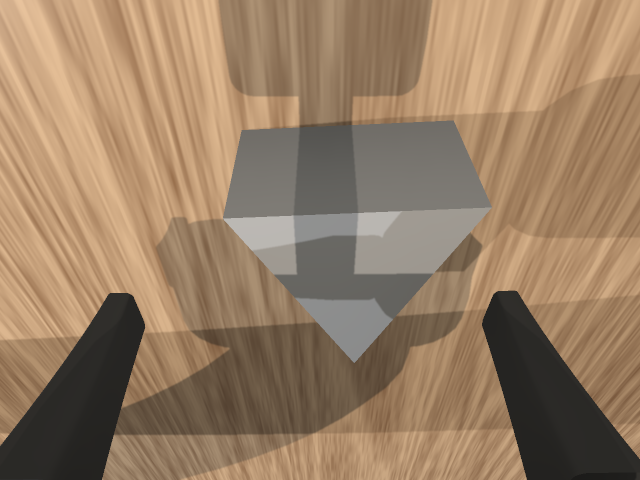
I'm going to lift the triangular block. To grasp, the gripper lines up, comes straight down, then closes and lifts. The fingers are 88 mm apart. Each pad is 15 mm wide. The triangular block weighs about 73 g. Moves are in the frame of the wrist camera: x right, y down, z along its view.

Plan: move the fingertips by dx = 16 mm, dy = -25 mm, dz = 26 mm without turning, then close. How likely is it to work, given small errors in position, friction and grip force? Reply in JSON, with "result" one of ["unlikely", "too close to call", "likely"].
{"result": "too close to call"}

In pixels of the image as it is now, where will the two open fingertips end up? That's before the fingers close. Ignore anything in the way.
(225, 215) and (510, 214)

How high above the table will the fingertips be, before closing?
13 mm
